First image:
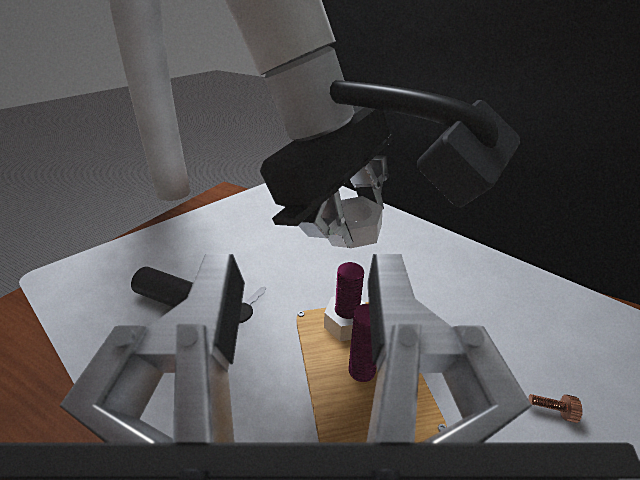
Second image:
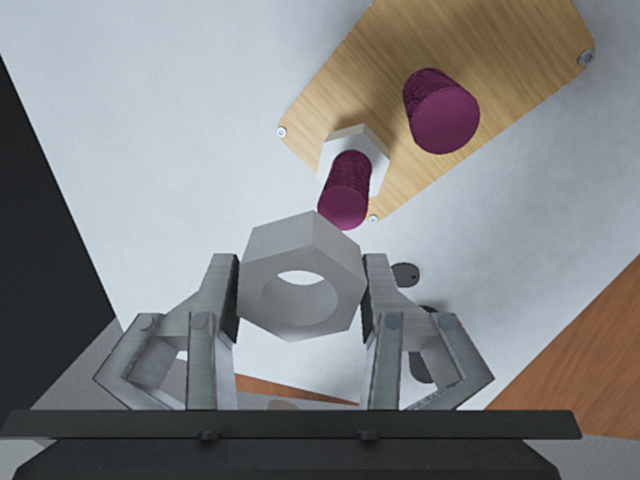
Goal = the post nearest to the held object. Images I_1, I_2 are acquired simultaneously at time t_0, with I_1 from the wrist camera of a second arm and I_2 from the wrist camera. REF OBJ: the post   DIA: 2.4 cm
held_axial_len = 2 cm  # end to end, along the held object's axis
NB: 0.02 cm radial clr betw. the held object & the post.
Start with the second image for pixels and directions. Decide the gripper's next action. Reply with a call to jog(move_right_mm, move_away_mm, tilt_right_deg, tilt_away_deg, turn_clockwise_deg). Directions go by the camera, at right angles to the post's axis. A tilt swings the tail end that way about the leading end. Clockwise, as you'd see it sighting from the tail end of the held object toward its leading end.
jog(9.6, -6.2, -10, 4, 0)
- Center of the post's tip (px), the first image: (350, 269)
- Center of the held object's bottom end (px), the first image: (356, 230)
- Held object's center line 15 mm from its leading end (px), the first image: (356, 217)
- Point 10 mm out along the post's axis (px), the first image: (351, 260)
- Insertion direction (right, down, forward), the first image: [-0.03, 0.83, 0.56]
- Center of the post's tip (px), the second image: (341, 210)
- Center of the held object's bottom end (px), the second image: (302, 260)
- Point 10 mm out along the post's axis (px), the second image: (338, 222)
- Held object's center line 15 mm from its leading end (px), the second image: (300, 288)
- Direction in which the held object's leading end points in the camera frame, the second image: [0.00, -0.56, 0.83]
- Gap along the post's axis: 0.0331 m
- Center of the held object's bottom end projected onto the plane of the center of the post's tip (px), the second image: (318, 215)
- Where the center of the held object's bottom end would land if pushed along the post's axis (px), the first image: (353, 262)
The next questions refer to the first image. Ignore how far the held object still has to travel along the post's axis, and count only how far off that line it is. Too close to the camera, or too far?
Too far.
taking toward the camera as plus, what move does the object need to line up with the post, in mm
+11.2 mm
